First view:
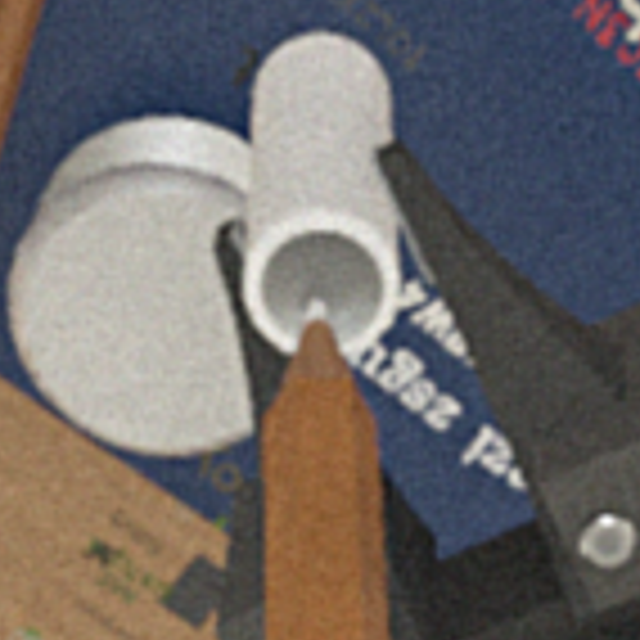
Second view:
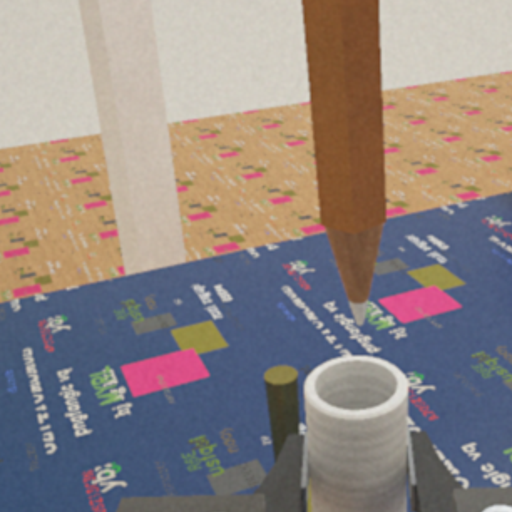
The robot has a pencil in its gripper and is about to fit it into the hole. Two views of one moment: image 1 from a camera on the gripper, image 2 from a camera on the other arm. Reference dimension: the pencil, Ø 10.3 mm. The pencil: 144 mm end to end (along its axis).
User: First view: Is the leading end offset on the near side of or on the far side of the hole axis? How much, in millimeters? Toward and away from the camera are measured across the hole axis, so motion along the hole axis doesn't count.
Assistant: near side, 2.9 mm

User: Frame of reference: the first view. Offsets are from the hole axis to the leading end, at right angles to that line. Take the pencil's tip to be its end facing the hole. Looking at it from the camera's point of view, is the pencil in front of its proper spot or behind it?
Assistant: front

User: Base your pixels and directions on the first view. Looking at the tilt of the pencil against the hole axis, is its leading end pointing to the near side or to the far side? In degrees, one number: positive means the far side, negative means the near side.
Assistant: -6
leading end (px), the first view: (316, 304)
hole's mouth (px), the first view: (322, 289)
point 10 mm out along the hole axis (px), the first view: (322, 336)
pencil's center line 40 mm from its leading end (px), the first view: (324, 564)
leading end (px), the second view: (359, 323)
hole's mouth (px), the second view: (355, 384)
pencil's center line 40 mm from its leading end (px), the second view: (344, 66)
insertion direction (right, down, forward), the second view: [0.02, 0.87, 0.49]
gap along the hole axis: 9.2 mm
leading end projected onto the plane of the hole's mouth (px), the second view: (361, 373)
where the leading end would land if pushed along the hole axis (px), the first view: (316, 262)
